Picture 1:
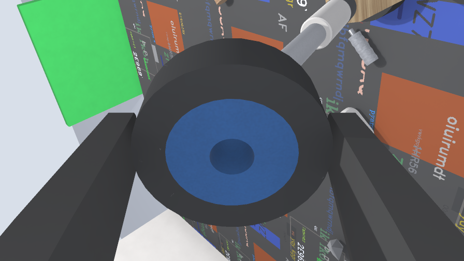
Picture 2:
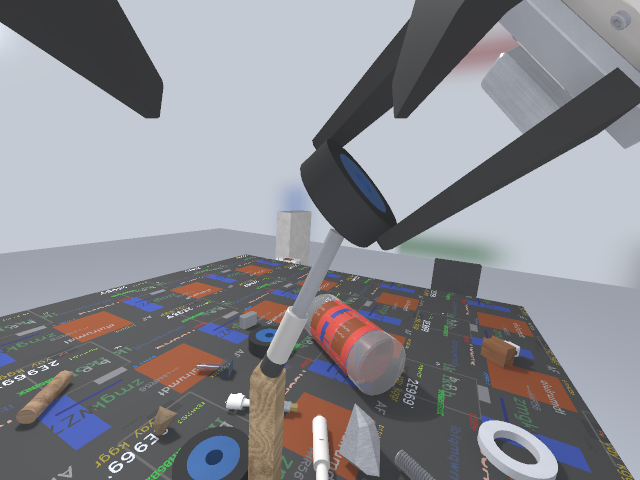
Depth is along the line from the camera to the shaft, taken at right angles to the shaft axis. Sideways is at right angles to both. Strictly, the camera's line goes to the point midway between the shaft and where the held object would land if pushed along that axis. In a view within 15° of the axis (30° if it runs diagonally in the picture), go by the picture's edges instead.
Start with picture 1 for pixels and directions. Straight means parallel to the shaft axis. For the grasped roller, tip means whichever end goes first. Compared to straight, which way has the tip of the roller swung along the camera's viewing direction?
Away from the camera
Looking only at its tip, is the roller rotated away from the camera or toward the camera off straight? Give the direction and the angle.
Away from the camera, 17°
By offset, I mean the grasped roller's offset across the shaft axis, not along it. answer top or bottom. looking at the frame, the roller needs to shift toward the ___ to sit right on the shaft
top
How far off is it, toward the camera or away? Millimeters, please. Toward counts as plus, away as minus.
-8.8 mm
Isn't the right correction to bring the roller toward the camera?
Yes
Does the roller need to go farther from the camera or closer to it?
Closer to the camera, by 8.8 mm.
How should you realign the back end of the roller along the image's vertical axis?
Tilt it up
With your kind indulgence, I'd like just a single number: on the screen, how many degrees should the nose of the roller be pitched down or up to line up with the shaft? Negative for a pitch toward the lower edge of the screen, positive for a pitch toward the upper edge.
-22°
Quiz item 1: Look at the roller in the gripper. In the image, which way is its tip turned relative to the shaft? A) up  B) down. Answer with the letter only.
A
